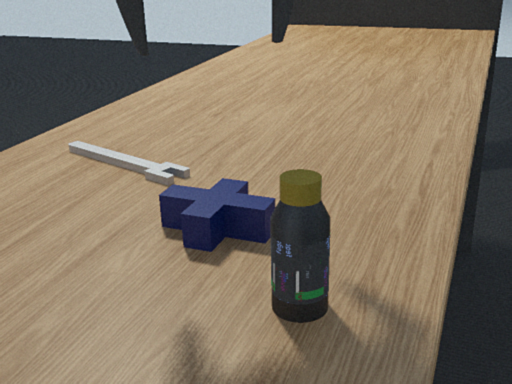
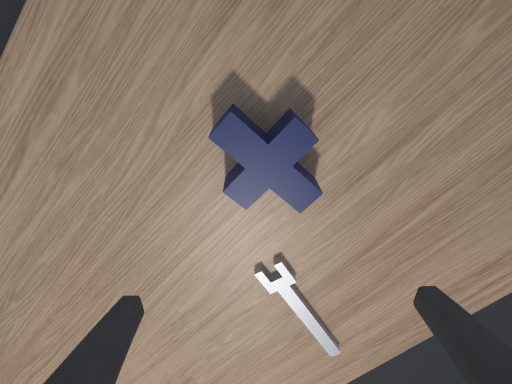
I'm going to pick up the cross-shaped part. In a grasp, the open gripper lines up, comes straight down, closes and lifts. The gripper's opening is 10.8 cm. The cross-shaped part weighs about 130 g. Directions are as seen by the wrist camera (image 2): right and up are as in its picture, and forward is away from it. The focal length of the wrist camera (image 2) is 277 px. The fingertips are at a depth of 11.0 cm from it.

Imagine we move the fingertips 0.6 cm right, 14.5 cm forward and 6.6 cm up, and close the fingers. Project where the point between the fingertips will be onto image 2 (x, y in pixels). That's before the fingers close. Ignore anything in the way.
(272, 166)

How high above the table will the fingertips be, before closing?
0.4 cm

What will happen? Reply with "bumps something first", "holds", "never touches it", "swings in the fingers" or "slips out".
holds
